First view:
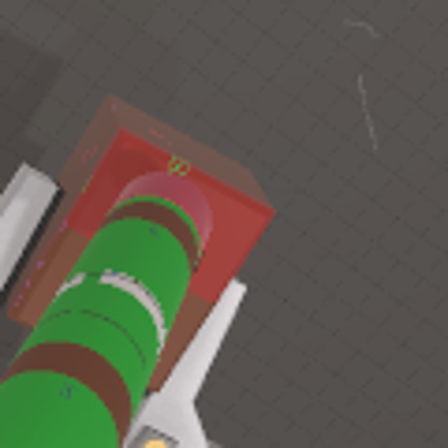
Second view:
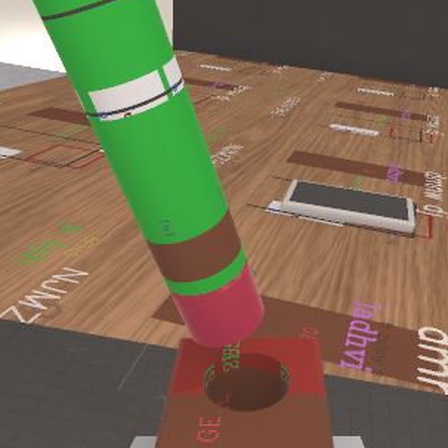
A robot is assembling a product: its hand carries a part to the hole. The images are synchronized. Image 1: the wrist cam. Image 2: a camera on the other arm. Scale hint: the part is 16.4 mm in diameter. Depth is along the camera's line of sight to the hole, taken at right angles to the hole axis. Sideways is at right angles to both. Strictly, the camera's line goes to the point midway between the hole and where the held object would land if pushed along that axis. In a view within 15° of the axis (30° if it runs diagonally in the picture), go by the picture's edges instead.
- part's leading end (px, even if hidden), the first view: [164, 215]
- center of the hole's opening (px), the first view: [153, 246]
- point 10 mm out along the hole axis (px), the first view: [161, 267]
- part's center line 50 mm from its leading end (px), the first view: [105, 327]
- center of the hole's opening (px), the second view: [246, 379]
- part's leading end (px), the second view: [228, 322]
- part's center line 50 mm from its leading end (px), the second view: [135, 96]
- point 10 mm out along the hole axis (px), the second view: [245, 340]
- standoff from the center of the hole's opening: 8.7 mm
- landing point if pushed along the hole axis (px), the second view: [229, 355]
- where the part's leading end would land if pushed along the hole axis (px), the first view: [157, 199]
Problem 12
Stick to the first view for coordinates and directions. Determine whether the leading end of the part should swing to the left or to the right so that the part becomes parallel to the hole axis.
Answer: left
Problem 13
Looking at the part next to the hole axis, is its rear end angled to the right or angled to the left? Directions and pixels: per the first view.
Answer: left
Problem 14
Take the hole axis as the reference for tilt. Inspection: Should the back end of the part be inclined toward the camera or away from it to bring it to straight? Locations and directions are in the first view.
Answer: The back end should be inclined 7° away from the camera.
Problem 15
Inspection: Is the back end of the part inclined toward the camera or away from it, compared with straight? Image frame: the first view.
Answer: The back end is inclined 7° toward the camera.
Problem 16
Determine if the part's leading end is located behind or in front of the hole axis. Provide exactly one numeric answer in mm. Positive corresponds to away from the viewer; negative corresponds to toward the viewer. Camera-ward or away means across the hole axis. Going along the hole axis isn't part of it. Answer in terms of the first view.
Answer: -8.3
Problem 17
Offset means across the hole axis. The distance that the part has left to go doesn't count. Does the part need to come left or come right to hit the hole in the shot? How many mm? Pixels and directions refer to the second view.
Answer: Right, 3.5 mm
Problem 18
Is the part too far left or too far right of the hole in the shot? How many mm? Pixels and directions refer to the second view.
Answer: Left, 3.5 mm
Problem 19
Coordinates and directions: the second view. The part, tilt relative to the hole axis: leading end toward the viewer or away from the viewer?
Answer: away
